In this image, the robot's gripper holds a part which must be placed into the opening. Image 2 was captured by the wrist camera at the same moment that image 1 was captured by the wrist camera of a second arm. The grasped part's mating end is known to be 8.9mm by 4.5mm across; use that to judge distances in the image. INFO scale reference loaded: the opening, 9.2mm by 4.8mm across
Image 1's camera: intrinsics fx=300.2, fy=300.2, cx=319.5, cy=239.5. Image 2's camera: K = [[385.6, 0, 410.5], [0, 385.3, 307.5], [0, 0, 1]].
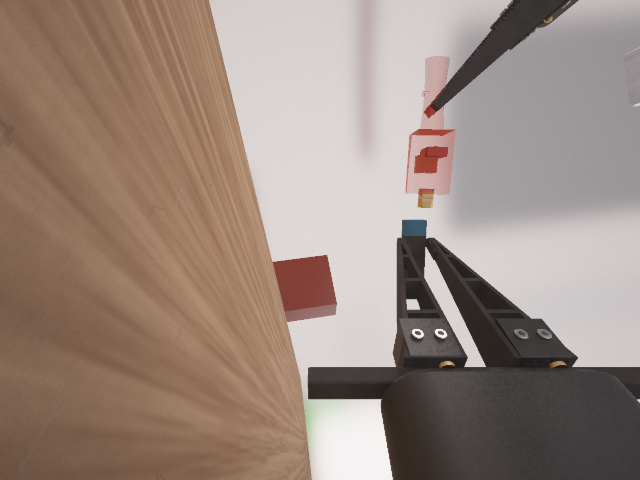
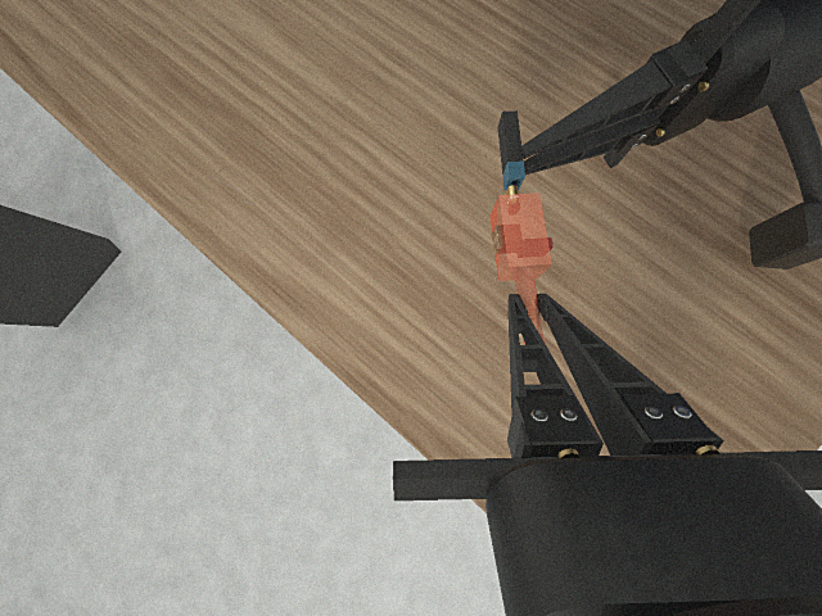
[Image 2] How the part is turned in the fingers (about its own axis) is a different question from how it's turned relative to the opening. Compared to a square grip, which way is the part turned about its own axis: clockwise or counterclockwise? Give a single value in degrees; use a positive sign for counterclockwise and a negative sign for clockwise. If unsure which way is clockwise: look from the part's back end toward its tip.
0
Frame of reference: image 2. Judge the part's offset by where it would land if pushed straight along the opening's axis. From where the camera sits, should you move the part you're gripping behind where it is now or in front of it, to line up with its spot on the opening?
Behind
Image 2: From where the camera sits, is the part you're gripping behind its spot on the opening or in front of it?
In front
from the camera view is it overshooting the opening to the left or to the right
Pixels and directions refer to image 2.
to the left
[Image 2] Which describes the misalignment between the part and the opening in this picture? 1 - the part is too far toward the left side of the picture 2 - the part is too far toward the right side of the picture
1
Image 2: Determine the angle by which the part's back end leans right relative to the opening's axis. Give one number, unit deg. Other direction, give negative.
2
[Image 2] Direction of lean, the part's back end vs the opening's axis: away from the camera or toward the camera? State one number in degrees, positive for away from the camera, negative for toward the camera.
-1
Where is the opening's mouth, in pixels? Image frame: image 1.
(414, 219)
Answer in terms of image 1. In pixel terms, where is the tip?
(425, 207)
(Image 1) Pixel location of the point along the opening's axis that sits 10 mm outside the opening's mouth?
(415, 202)
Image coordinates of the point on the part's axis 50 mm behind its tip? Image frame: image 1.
(432, 120)
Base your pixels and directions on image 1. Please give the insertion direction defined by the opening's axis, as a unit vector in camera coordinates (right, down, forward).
[0.00, 0.99, 0.14]
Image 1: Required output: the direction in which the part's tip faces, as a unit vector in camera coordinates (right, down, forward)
[-0.02, 0.99, 0.17]
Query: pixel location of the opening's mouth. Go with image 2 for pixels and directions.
(514, 184)
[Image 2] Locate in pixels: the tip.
(511, 189)
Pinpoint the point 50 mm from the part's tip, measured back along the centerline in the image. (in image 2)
(525, 287)
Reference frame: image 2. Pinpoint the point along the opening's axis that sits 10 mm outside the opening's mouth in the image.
(516, 202)
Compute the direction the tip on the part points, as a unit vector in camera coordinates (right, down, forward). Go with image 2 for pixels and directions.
[-0.07, -0.97, 0.24]
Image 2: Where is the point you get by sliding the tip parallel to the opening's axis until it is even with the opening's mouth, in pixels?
(509, 177)
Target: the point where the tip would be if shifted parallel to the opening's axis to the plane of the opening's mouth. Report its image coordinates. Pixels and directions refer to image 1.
(424, 219)
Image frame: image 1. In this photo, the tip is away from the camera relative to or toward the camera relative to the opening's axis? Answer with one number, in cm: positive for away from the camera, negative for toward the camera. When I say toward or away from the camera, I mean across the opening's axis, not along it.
0.62
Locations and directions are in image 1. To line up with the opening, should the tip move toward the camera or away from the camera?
toward
